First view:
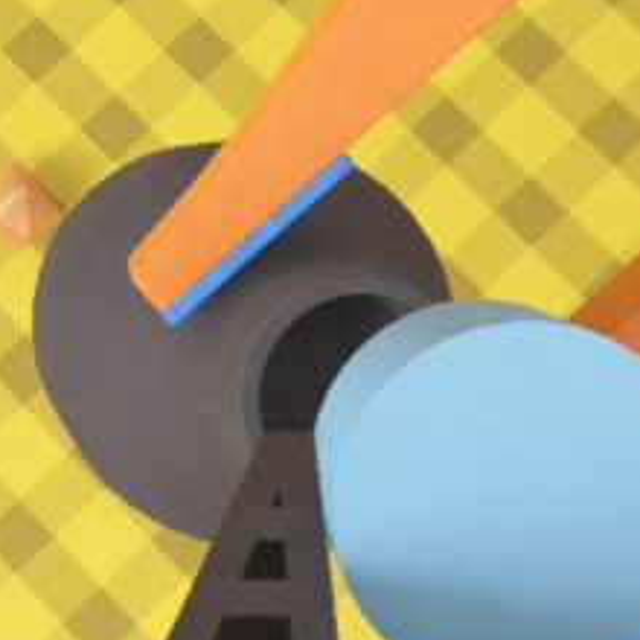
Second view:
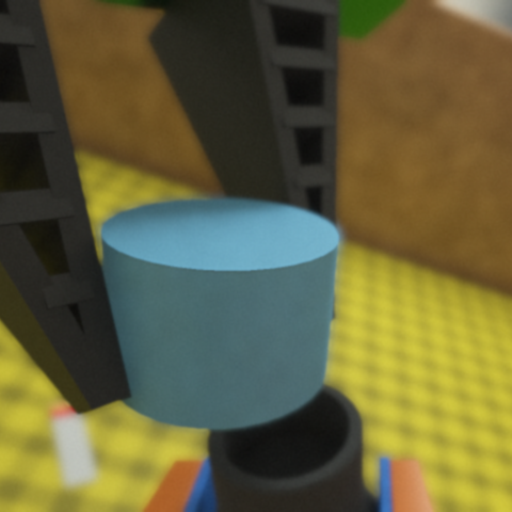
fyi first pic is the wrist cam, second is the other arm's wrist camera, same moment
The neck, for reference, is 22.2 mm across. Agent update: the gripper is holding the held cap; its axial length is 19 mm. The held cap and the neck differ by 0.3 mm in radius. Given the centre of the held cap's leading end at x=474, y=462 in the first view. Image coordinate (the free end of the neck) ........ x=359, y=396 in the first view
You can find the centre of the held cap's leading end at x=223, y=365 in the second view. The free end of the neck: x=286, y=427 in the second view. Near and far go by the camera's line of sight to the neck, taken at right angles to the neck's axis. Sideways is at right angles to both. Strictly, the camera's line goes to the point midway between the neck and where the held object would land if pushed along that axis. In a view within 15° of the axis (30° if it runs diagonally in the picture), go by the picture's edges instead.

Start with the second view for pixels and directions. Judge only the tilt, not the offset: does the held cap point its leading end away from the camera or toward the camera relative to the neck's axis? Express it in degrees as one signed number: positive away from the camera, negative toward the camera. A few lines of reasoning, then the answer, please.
Leading end at x=223, y=365
10 mm back along its center line: x=224, y=294
If it were straight, that would be at x=213, y=298
The difference has a component of 4.2 px away from the camera
At about 4.2 px/mm, that's 4.2 / 4.2 = 1.0 mm
Its rear end leans asin(1.0 / 10) = 6° that way, so its leading end points toward the camera
So: -6
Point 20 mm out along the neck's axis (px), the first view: x=431, y=432
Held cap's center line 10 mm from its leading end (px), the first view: x=498, y=487
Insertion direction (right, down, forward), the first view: [-0.16, -0.16, 0.97]
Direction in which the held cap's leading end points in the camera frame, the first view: [0.01, -0.17, 0.99]
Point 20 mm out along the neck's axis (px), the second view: x=275, y=308
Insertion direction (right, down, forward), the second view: [0.00, 0.89, 0.46]
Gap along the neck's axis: 12.7 mm
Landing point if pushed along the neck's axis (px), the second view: x=234, y=437
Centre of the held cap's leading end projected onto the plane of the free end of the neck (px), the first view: x=425, y=437
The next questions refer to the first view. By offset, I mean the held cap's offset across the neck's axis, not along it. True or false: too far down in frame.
True
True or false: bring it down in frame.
False
